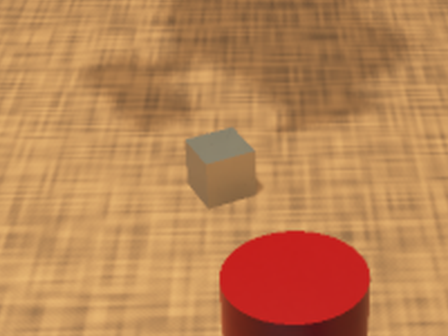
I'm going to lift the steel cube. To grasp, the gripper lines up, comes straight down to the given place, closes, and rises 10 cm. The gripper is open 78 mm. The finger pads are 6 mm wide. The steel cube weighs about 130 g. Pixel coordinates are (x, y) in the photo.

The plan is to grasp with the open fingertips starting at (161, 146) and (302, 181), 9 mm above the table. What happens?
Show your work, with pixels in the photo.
Way in: clear.
The fingers overlap it by 16 mm from their tips.
They meet a corner or a slope.
That's too steep for friction to hold.
Answer: It slips out as the fingers close.
